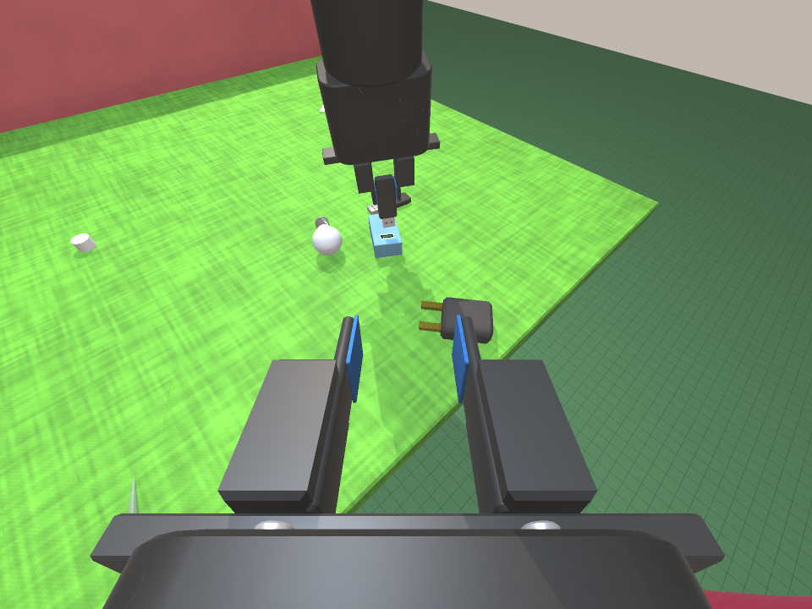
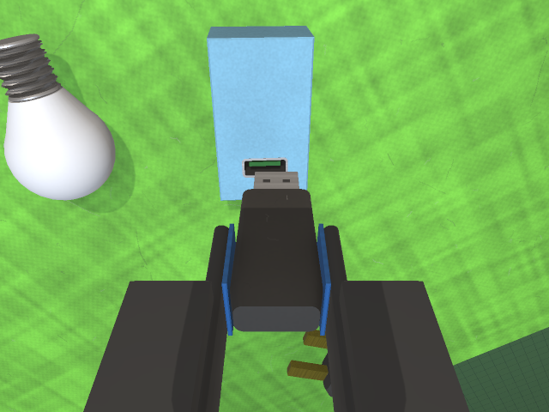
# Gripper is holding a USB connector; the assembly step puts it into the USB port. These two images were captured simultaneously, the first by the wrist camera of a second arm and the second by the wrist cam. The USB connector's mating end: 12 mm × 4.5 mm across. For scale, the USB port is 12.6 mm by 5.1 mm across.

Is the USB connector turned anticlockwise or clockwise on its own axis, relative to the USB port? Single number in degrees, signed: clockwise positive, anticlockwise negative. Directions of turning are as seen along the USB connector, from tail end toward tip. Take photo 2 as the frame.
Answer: 0
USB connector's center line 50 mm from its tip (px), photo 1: (384, 180)
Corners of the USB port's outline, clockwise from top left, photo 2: (244, 160), (285, 159), (285, 174), (244, 175)
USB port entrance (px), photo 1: (387, 236)
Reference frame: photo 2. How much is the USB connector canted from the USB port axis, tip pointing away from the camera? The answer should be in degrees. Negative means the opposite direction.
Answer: 1
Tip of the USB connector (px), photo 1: (389, 225)
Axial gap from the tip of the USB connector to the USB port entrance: 11.0 mm
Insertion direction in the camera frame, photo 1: [-0.03, 0.61, 0.80]
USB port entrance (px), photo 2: (265, 167)
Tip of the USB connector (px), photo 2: (276, 178)
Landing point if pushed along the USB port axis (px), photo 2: (273, 160)
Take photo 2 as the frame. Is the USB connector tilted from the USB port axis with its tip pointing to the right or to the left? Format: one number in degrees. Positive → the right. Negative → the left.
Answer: 4
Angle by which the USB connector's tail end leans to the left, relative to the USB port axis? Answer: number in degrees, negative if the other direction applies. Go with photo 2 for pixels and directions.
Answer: 4
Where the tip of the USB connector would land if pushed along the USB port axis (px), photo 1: (389, 234)
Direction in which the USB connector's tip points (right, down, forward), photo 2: [0.00, -0.54, 0.84]
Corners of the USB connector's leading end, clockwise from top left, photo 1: (382, 225), (394, 223), (395, 226), (383, 228)
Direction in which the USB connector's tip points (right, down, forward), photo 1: [0.04, 0.60, 0.80]
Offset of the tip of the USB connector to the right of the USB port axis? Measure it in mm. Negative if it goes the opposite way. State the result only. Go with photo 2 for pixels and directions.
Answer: 2.9
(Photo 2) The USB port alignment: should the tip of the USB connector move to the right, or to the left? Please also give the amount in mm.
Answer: Left, 2.9 mm
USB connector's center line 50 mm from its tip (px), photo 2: (276, 308)
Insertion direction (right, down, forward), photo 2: [-0.07, -0.54, 0.84]
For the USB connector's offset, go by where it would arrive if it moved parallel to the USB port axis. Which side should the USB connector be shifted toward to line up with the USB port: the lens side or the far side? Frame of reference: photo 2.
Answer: the far side
